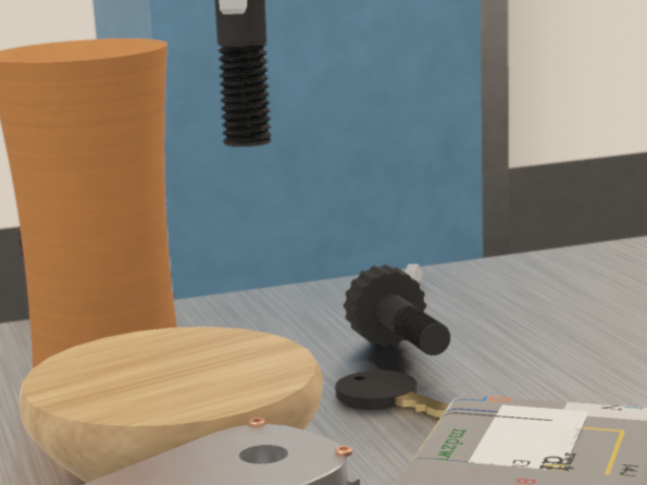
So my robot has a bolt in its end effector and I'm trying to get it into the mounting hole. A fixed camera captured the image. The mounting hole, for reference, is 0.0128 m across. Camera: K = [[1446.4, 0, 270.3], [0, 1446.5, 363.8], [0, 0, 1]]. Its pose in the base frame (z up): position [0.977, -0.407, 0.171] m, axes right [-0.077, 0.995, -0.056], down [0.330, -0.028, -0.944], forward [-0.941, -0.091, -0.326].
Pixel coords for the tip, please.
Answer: (247, 143)
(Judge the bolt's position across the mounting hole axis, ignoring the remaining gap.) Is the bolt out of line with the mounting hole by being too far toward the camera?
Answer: Yes
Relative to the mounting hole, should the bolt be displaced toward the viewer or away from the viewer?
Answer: Away from the viewer
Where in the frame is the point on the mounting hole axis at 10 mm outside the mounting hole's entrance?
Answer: (261, 418)
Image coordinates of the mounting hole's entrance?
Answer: (263, 454)
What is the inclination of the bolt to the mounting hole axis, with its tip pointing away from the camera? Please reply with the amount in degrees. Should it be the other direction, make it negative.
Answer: -1
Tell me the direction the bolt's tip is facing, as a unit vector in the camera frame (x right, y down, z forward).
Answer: [0.05, 0.95, 0.31]
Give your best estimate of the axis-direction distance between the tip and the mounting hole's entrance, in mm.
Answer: 81 mm
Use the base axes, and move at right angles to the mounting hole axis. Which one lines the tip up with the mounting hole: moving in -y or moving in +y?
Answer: -y
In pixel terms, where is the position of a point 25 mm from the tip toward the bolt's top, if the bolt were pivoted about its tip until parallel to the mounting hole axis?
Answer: (240, 36)
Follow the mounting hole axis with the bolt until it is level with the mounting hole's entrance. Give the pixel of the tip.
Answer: (266, 457)
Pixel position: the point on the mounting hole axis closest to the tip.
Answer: (244, 141)
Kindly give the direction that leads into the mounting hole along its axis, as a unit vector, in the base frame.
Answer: [0.00, 0.00, -1.00]
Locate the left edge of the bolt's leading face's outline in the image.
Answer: (223, 144)
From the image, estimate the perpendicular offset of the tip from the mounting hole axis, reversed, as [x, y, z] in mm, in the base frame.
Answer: [-1.9, -1.0, 0.0]
